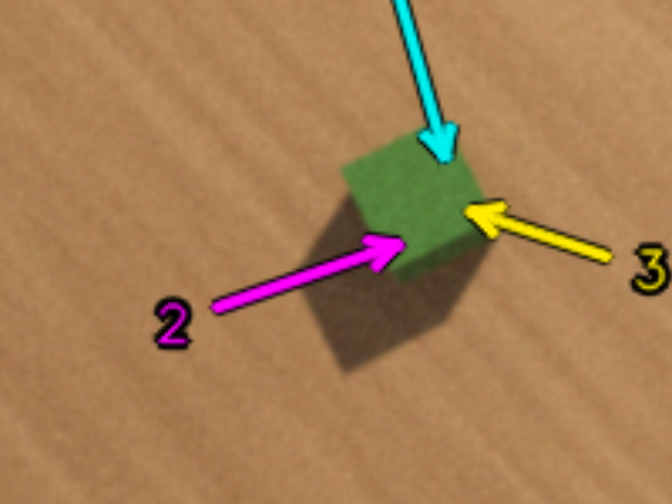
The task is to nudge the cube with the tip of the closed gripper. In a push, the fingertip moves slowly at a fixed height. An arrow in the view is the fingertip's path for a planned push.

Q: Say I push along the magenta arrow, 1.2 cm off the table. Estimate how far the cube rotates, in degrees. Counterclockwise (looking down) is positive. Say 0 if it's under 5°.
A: 29

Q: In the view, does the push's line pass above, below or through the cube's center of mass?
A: Below it

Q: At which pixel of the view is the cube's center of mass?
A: [421, 201]

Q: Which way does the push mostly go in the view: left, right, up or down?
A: right

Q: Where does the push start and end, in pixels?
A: From [217, 307] to [397, 244]
